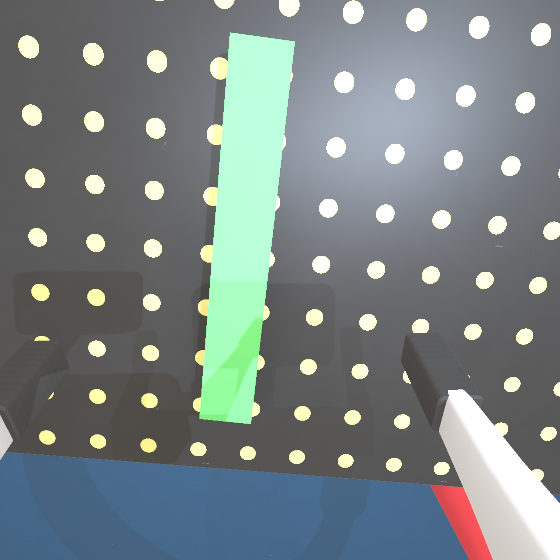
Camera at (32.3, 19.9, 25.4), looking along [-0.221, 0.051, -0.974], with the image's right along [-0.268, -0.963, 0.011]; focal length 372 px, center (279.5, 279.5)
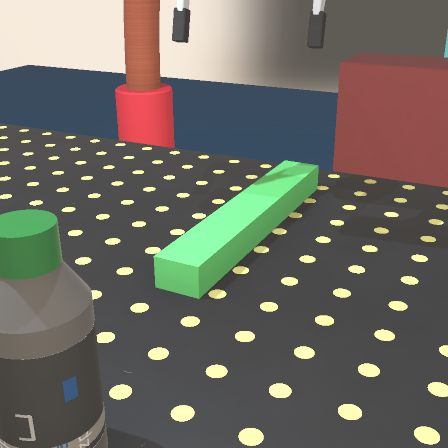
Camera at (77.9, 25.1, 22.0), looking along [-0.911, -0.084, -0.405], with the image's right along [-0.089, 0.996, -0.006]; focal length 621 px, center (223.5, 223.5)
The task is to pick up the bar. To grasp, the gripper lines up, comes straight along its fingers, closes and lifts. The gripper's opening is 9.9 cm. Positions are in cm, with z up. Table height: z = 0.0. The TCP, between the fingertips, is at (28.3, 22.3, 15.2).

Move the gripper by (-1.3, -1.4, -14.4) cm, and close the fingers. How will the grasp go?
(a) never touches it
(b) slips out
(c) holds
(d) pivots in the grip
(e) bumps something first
c

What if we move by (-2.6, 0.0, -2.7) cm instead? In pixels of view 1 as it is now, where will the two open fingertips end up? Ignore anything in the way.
(130, 385) and (391, 380)

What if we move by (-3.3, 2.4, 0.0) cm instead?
(36, 467) and (349, 460)
